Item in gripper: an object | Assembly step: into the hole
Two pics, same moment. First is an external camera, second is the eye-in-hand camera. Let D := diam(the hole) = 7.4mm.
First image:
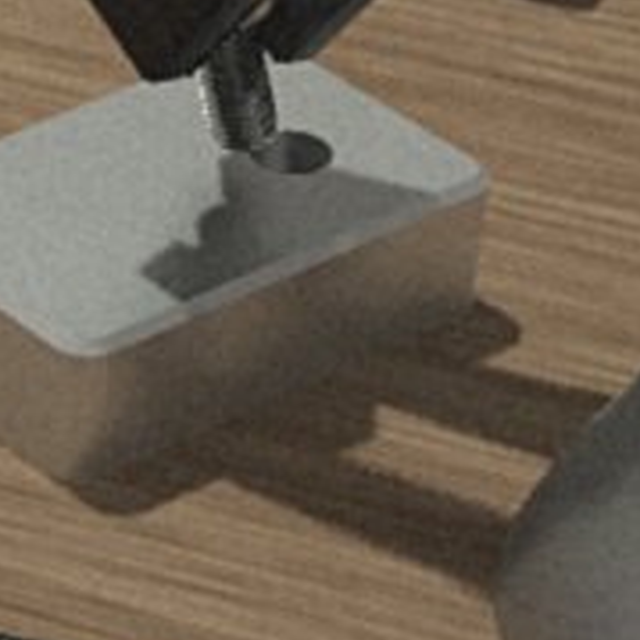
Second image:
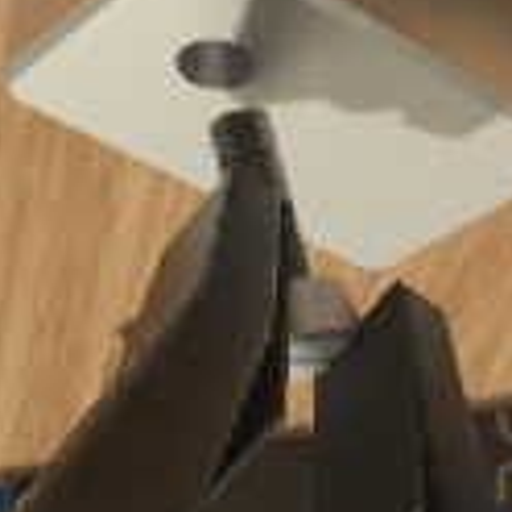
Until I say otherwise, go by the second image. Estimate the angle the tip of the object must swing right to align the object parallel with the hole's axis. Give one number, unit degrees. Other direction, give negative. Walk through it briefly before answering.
Tip at (237, 120)
20 mm back along its center line: (292, 328)
If it were straight, that would be at (219, 317)
The difference has a component of 74.7 px right
At about 11.77 px/mm, that's 74.7 / 11.77 = 6.3 mm
Its tail end leans asin(6.3 / 20) = 18° that way, so its tip points left
Final answer: 18
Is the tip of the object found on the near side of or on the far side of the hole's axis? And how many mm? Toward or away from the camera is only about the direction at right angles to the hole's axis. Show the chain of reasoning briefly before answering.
The second image: tip at (237, 120), hole at (215, 65)
The first image: tip at (244, 129), hole at (291, 152)
Let g be the gap along the axis, d the offset away from the second image's camera, and s the offset to the right in the second image
s ≈ 2.4 mm
In the second image it looks 4.7 mm out along the axis: 0.8 g + 0.59 d - 0.01 s = 4.7
In the first image it looks -4.2 mm across the axis (right is positive): -0.98 d - 0.17 s = -4.2
Solving: g = 3.1 mm, d = 3.9 mm
Final answer: 3.9 mm to the far side
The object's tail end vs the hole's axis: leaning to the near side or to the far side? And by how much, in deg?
10° to the far side
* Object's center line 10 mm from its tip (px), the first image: (228, 50)
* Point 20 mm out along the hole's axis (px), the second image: (196, 259)
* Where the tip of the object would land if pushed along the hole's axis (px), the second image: (240, 93)
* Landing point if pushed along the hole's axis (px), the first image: (241, 159)
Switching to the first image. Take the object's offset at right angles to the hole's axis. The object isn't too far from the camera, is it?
No, it isn't.
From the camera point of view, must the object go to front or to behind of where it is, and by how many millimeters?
To behind, 1.7 mm
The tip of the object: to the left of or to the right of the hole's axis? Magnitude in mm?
4.2 mm left
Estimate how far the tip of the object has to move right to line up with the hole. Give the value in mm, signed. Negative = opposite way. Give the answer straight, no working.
4.2
